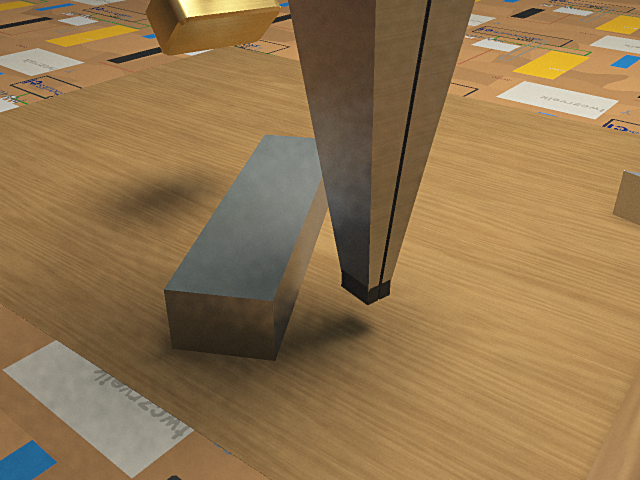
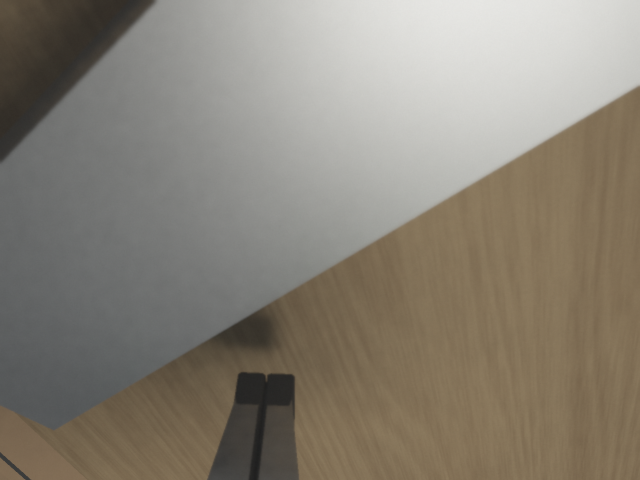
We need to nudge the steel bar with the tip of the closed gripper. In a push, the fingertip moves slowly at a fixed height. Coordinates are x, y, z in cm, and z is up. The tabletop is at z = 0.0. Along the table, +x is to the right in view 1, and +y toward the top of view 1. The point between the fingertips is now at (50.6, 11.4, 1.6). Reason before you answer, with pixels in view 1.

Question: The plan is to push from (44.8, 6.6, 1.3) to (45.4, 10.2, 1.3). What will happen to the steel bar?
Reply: Center of mass: (268, 225)
Path: (194, 383) to (227, 316)
The line of the push goes through the center of mass.
That leaves almost no lever to turn it.
Answer: It slides along with almost no turn.
